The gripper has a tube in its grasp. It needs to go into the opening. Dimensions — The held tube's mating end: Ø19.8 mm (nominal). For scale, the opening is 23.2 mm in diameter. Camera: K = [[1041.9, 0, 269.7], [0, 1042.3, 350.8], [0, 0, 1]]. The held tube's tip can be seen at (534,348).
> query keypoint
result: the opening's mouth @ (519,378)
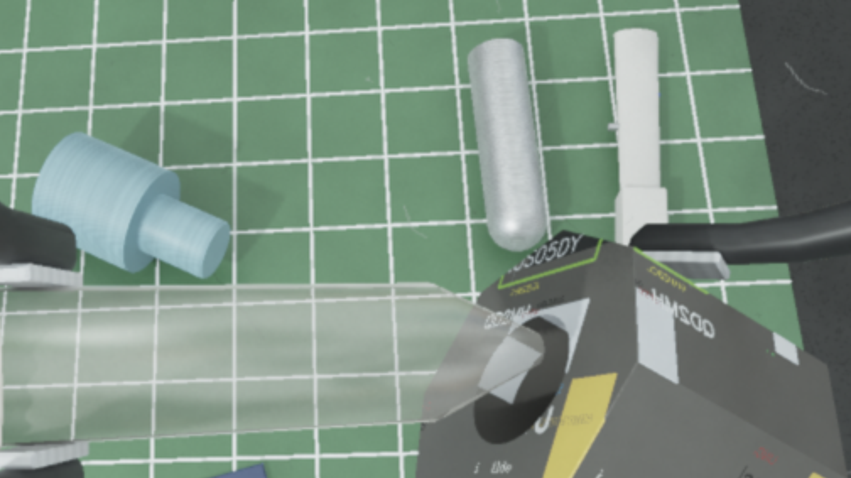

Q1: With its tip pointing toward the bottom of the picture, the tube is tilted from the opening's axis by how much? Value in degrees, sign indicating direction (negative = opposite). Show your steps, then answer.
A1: Tip at (534,348)
50 mm back along its center line: (212,359)
If it were straight, that would be at (246,190)
The difference has a component of 163.3 px toward the bottom of the picture
At about 7.47 px/mm, that's 163.3 / 7.47 = 21.9 mm
Its rear end leans asin(21.9 / 50) = 26° that way, so its tip points toward the top of the picture
Answer: -26
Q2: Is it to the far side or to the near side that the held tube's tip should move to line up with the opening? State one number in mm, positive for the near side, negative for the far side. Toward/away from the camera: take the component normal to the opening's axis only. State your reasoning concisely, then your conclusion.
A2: Tip at (534,348), opening at (519,378)
Gap along the axis ≈ 7.2 mm
Pushed straight in, it lands at (571,368)
Its miss has a component of 40.0 px to the near side
Scale that way ≈ 3.43 px/mm
Offset = 40.0 / 3.43 = 11.7 mm
Answer: -11.7
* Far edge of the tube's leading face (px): (525,344)
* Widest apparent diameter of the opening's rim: 143 px
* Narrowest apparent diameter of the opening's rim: 74 px
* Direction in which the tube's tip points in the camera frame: [0.94, -0.03, 0.34]
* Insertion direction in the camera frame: [0.85, 0.42, 0.31]
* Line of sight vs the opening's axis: 59 deg
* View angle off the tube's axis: 56 deg
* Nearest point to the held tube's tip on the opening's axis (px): (484,360)
